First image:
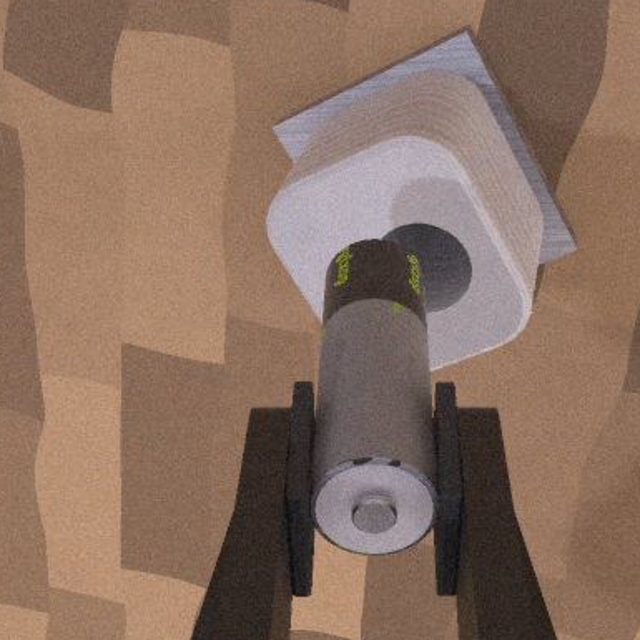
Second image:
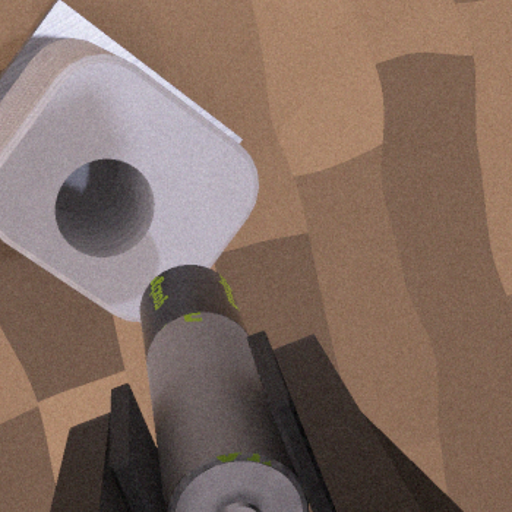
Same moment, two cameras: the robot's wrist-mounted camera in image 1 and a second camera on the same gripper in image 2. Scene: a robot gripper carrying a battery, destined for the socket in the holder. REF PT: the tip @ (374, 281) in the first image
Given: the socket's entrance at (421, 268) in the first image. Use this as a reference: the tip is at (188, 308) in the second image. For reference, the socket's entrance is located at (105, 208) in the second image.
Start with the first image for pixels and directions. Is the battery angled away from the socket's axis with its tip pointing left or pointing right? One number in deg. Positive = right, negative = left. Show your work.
Tip at (374, 281)
50 mm back along its center line: (374, 510)
If it were straight, that would be at (290, 505)
The difference has a component of 80.9 px right
At about 9.15 px/mm, that's 80.9 / 9.15 = 8.8 mm
Its back end leans asin(8.8 / 50) = 10° that way, so its tip points left
=> -10
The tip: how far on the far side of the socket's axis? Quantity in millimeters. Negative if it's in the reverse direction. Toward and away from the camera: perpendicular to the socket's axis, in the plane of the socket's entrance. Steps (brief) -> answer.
The first image: tip at (374, 281), socket at (421, 268)
The second image: tip at (188, 308), socket at (105, 208)
Let g be the gap along the axis, d the offset away from the first image's camera, and s the offset to the right in the first image
s ≈ -6.3 mm
In the first image it looks 3.8 mm out along the axis: 0.5 g + 0.86 d + 0.03 s = 3.8
In the second image it looks 19.1 mm out along the axis: 0.31 g - 0.83 d - 0.46 s = 19.1
Solving: g = 25.3 mm, d = -10.1 mm
=> -10.1
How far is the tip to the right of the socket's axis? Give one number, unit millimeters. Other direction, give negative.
-6.3
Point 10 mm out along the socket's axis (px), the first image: (412, 299)
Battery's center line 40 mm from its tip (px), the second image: (225, 461)
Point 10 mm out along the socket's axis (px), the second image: (117, 224)
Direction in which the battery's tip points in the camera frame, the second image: [-0.04, -0.28, 0.96]
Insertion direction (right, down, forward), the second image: [-0.21, -0.20, 0.96]
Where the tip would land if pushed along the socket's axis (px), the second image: (148, 258)
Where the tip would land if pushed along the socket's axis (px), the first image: (403, 205)
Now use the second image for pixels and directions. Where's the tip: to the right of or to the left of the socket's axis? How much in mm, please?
Right, 7.5 mm
